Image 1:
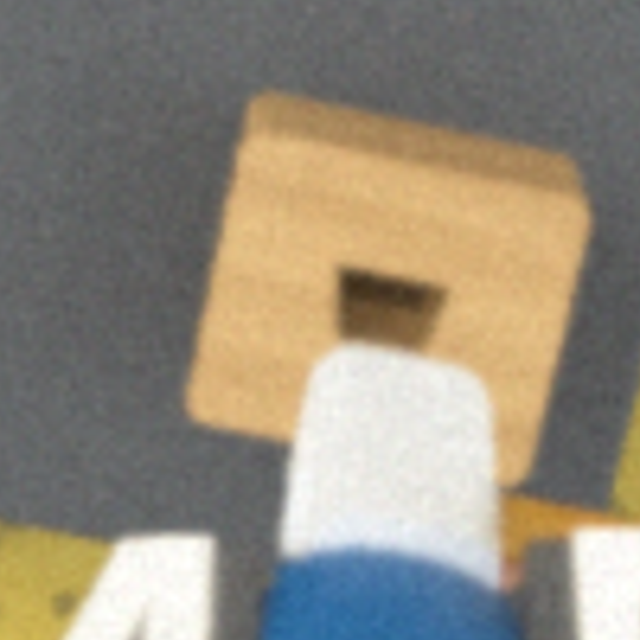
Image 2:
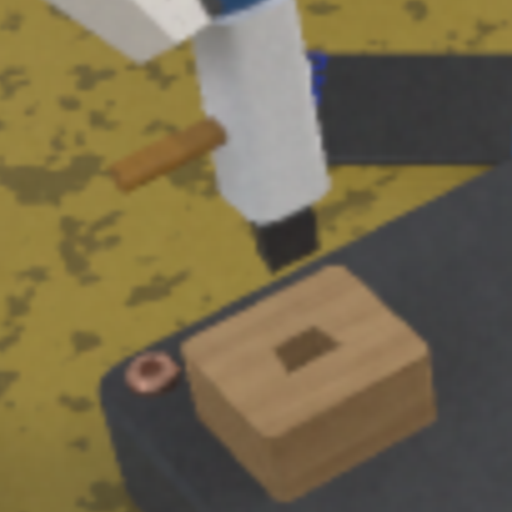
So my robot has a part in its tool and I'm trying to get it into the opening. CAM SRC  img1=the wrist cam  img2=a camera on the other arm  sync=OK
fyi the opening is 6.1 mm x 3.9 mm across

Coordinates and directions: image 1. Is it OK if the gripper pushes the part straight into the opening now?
Yes. It's lined up and straight, so slide it straight in.

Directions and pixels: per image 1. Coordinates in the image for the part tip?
(389, 383)

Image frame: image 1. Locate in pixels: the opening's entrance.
(387, 311)

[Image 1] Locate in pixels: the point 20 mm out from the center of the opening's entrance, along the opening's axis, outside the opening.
(389, 443)

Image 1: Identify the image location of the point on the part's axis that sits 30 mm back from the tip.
(394, 637)

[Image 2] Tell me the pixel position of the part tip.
(286, 253)

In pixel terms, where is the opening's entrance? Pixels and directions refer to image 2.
(304, 348)

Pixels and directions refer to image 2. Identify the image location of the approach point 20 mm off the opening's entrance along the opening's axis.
(273, 179)

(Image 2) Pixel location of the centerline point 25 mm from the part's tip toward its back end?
(242, 17)

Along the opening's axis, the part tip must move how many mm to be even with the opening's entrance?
11.6 mm

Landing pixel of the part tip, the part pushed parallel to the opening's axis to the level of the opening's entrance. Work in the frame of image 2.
(304, 348)

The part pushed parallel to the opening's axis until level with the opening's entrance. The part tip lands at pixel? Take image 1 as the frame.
(387, 311)
